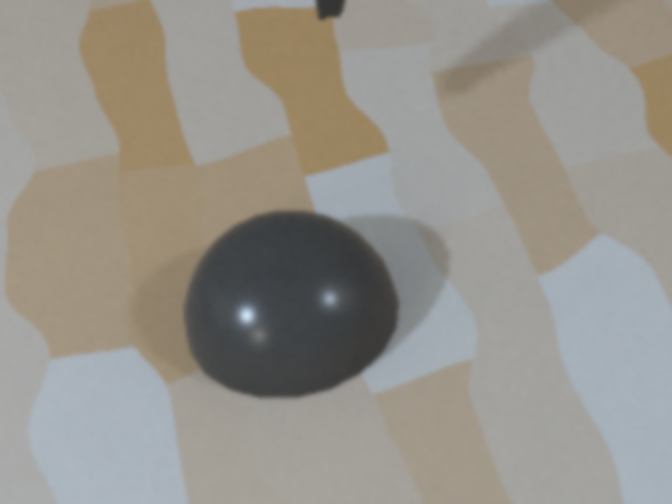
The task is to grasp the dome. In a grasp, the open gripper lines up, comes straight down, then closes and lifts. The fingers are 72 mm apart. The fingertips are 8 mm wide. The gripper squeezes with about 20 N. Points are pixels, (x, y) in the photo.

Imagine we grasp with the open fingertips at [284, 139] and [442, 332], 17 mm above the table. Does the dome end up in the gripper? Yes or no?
No
